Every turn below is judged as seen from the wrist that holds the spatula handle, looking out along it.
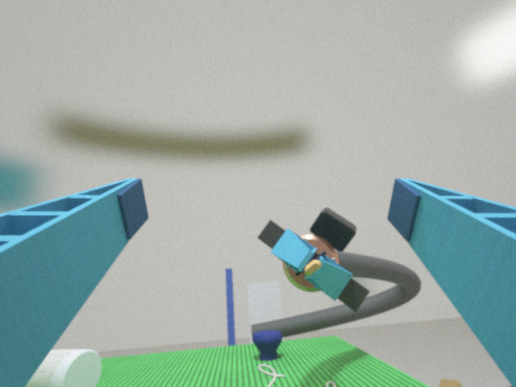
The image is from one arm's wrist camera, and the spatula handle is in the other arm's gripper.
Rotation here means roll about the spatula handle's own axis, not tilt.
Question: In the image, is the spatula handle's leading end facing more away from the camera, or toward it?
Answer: toward

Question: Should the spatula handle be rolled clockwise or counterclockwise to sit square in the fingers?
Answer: clockwise

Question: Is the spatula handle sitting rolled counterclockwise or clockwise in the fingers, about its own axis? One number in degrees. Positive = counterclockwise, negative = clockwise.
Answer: 16.5
